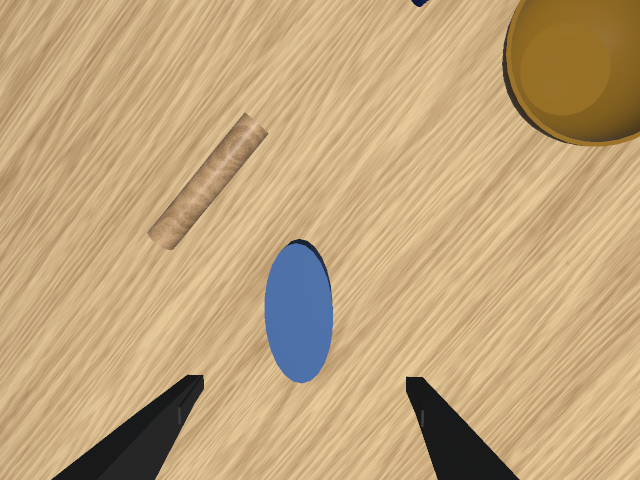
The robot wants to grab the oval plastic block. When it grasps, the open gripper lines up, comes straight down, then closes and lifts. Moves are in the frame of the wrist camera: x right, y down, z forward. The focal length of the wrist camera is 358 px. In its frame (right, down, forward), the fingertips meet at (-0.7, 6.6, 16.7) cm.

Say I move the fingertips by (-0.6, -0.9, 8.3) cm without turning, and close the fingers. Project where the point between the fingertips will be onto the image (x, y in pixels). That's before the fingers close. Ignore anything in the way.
(300, 323)

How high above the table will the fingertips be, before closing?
4.2 cm

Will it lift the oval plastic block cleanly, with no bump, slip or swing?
No.
